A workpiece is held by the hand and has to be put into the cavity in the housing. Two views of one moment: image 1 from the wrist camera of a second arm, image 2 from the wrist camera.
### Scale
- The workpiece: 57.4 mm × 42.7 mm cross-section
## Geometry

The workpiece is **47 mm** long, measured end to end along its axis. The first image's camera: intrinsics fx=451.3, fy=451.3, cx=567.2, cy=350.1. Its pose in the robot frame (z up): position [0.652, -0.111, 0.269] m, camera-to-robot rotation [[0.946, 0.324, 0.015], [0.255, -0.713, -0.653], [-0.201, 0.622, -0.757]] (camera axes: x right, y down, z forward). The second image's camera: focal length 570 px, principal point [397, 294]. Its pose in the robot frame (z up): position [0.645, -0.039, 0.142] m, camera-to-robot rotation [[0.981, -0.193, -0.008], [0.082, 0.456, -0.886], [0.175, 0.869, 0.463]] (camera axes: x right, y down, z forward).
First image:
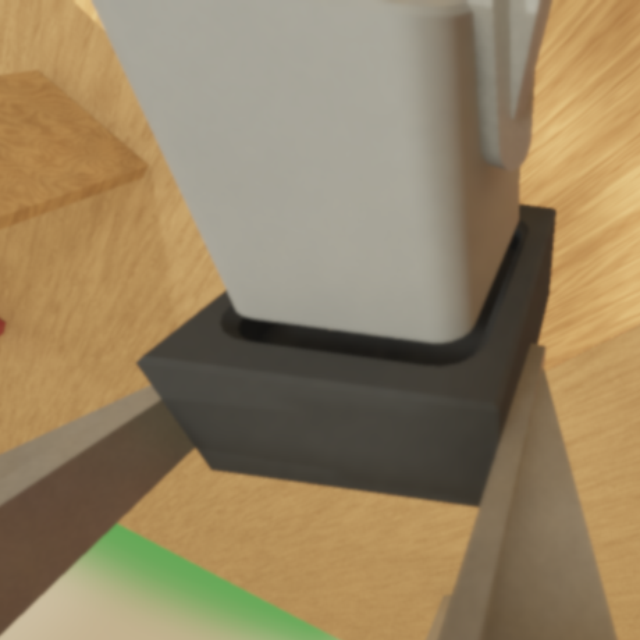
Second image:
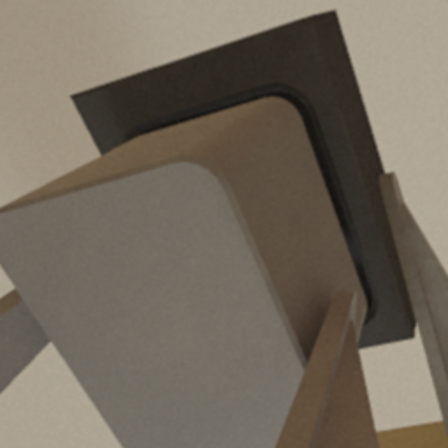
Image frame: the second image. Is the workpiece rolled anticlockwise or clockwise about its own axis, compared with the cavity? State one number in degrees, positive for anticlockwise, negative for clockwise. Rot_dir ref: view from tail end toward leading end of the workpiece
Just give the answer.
0
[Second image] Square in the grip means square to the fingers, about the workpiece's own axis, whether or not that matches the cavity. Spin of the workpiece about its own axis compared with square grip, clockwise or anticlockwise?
Anticlockwise
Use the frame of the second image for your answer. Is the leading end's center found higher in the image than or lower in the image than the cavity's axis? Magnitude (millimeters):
0 mm
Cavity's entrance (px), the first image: [404, 262]
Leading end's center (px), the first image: [404, 253]
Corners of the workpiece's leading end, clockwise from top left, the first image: [227, 315], [367, 194], [519, 214], [461, 346]
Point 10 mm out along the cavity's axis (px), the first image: [398, 220]
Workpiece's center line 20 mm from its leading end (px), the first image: [389, 160]
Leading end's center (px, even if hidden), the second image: [253, 235]
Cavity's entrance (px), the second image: [256, 233]
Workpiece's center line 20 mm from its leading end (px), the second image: [224, 272]
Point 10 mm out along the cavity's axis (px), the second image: [243, 250]
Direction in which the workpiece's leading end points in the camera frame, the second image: [0.08, -0.48, 0.87]
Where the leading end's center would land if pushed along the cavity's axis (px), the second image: [256, 232]
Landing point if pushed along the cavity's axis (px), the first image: [405, 262]
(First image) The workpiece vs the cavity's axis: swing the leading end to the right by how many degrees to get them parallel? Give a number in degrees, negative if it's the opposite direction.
0
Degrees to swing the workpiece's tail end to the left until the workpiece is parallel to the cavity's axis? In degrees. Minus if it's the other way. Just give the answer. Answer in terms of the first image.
0
